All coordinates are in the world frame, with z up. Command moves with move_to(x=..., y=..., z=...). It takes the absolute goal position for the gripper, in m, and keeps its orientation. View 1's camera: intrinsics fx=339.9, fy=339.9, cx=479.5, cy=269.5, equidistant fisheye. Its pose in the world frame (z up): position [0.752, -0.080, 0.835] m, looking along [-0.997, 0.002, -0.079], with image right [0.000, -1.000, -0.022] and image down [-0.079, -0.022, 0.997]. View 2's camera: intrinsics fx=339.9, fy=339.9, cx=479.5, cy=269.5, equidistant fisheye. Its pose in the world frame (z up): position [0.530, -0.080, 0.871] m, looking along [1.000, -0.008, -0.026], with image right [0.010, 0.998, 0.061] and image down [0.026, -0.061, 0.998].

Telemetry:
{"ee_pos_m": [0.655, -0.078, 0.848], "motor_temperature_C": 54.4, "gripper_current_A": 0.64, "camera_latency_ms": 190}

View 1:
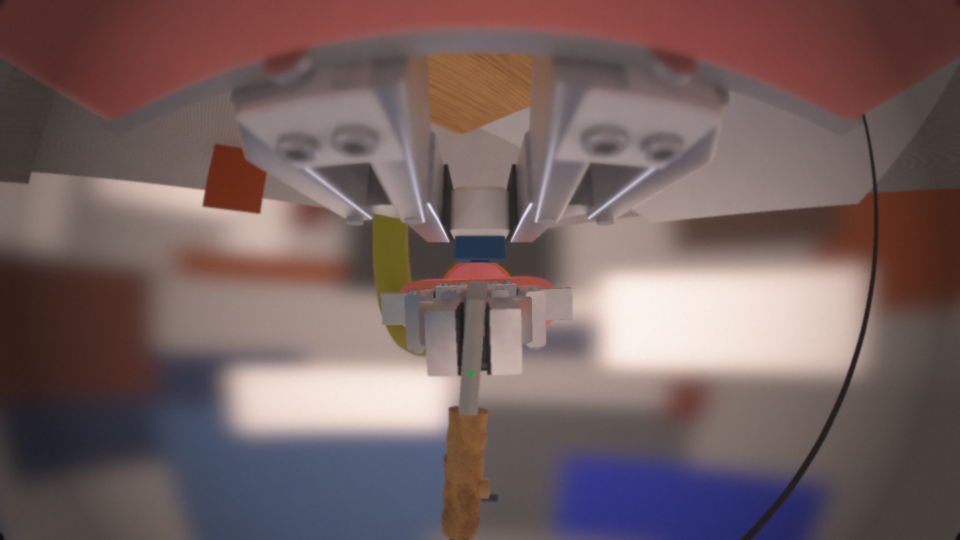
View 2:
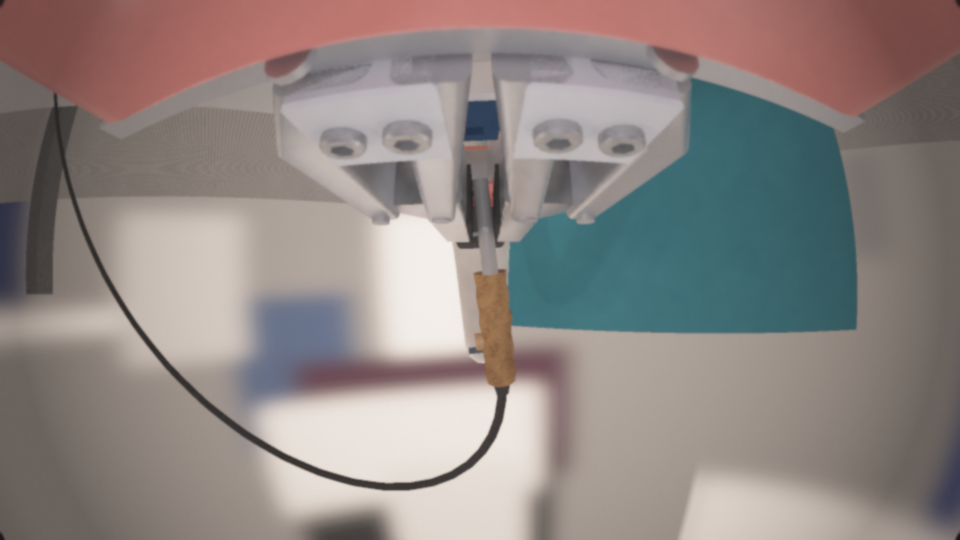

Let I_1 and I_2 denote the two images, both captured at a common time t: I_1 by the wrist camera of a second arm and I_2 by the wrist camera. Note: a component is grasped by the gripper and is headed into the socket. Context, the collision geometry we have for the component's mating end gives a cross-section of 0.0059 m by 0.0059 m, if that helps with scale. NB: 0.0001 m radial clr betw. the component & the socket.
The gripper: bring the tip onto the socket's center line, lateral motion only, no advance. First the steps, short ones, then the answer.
Now at [0.655, -0.078, 0.848]
Move by [-0.012, -0.001, 0.000]
x: 0.655 - 0.012 = 0.643
y: -0.078 - 0.001 = -0.079
z: 0.848 + 0.000 = 0.848
So: move_to(x=0.643, y=-0.079, z=0.848)
